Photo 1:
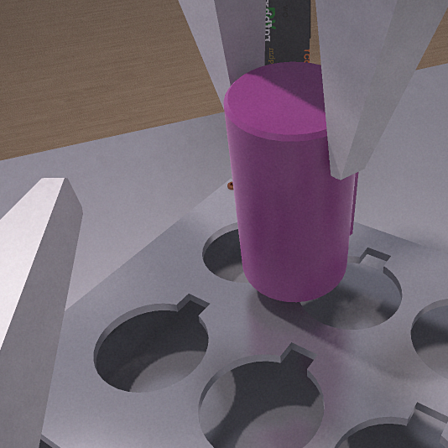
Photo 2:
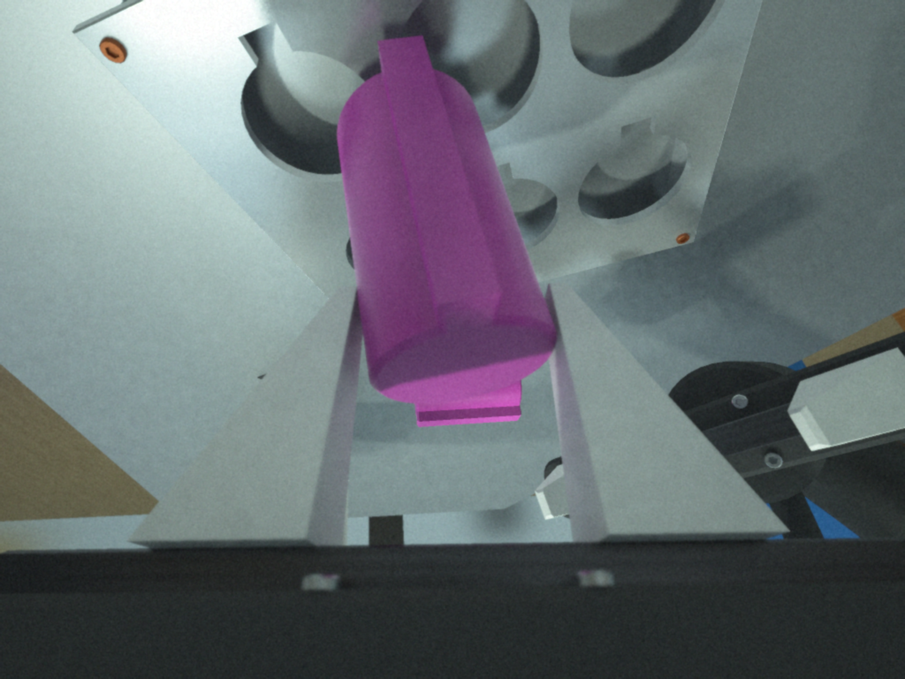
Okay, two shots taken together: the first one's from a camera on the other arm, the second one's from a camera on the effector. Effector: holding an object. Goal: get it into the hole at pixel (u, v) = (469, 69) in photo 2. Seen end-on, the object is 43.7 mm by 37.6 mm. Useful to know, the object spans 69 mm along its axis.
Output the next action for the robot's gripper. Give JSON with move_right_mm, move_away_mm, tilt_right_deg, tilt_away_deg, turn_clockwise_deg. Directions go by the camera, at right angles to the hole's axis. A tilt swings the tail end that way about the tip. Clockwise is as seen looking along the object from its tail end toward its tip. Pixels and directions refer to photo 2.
{"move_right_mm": 18.3, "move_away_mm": -9.1, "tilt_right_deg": -5, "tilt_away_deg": -5, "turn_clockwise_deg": -16}
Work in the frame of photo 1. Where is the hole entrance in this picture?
[349, 290]
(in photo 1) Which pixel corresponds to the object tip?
[294, 262]
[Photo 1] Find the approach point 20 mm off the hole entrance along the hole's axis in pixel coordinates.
[351, 248]
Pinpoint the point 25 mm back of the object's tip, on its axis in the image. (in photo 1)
[294, 212]
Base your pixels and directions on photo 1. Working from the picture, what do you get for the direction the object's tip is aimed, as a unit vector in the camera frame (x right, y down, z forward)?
[0.01, 0.67, 0.74]
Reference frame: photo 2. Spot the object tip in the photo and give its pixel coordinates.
[409, 135]
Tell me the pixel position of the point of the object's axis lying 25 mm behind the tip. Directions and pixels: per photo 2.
[425, 204]
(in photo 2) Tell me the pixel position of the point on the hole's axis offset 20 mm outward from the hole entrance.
[480, 114]
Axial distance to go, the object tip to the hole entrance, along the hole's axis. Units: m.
0.009 m
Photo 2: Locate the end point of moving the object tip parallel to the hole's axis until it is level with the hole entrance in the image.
[407, 115]
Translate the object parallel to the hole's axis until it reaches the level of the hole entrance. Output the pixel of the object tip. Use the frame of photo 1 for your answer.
[295, 280]
